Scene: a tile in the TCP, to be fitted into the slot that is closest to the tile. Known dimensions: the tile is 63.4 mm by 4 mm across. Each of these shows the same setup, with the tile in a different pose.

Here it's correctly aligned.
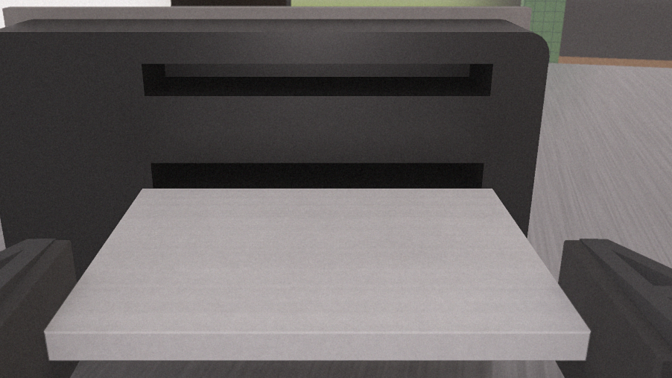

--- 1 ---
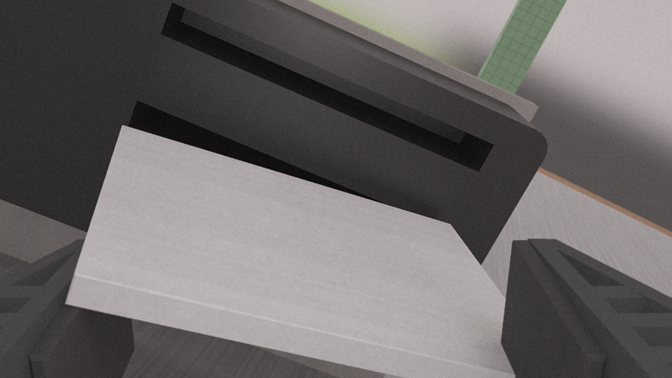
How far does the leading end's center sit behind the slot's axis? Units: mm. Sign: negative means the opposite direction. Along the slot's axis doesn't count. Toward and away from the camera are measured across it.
-2.4
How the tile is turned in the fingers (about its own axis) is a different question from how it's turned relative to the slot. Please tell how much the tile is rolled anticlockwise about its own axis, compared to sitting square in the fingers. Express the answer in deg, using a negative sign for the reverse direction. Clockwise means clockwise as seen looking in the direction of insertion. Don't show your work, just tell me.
-22
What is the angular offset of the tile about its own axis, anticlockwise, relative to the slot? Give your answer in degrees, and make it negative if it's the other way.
2
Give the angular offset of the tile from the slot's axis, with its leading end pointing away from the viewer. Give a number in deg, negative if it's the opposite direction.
-3
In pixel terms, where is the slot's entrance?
(291, 180)
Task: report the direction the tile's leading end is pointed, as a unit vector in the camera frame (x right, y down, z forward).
[-0.16, -0.40, 0.90]
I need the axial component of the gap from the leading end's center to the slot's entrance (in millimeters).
9.9 mm

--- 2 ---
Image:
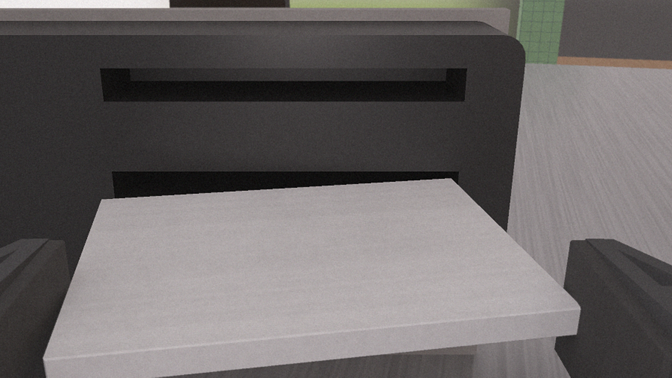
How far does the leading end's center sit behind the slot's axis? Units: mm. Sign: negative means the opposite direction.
0.1
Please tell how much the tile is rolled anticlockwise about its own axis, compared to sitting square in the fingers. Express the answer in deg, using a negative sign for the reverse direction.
0
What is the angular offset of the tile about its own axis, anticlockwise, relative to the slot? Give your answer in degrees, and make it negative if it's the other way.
0
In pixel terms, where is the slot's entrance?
(285, 186)
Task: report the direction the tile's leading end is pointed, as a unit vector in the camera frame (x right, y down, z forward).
[-0.17, -0.35, 0.92]
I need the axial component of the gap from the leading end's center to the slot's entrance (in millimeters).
5.8 mm
